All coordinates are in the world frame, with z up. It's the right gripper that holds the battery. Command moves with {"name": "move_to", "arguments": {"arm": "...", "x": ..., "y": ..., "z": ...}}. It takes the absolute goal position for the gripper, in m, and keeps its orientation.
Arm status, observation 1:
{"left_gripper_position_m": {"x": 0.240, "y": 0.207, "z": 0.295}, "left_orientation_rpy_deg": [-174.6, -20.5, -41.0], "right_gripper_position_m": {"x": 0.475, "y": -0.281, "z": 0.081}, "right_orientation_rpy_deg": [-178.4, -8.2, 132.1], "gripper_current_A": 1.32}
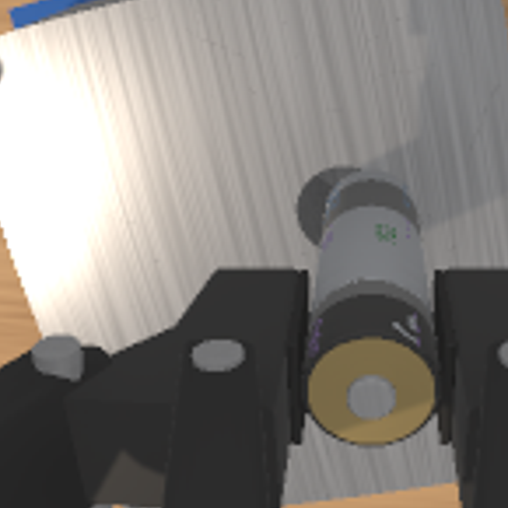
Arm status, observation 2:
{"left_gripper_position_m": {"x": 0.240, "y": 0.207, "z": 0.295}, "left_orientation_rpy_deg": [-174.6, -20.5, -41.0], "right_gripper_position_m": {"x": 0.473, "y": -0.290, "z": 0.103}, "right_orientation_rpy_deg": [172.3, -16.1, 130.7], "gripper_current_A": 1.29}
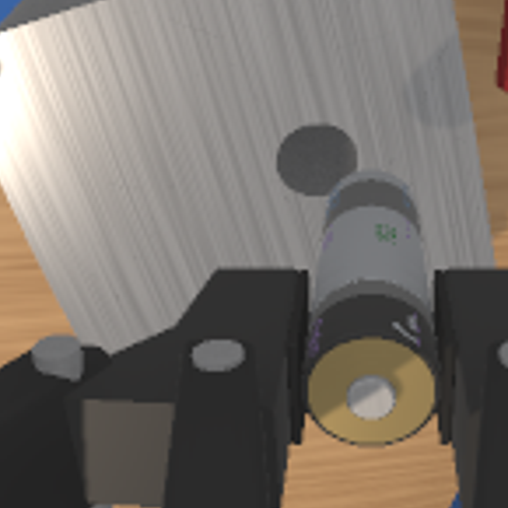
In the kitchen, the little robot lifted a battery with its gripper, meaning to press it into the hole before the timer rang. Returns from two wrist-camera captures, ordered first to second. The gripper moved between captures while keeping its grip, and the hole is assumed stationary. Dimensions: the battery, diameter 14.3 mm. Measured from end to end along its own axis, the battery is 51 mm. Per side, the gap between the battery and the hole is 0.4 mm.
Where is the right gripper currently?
{"x": 0.473, "y": -0.290, "z": 0.103}

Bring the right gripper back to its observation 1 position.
{"name": "move_to", "arguments": {"arm": "right", "x": 0.475, "y": -0.281, "z": 0.081}}

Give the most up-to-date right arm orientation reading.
[172.3, -16.1, 130.7]
